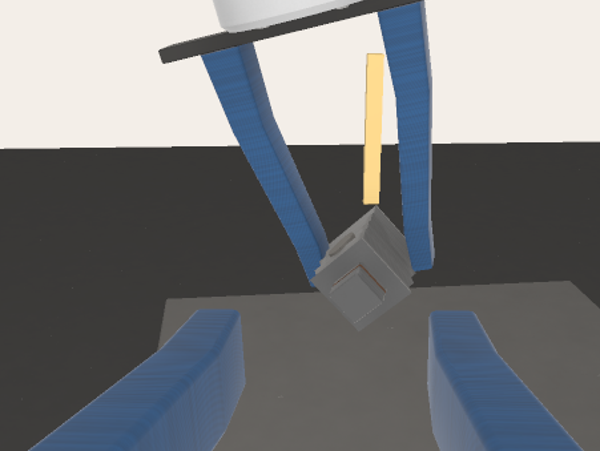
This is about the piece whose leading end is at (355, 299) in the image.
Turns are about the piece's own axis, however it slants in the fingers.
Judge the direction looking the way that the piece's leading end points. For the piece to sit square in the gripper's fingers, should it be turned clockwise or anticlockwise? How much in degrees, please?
anticlockwise, 29°
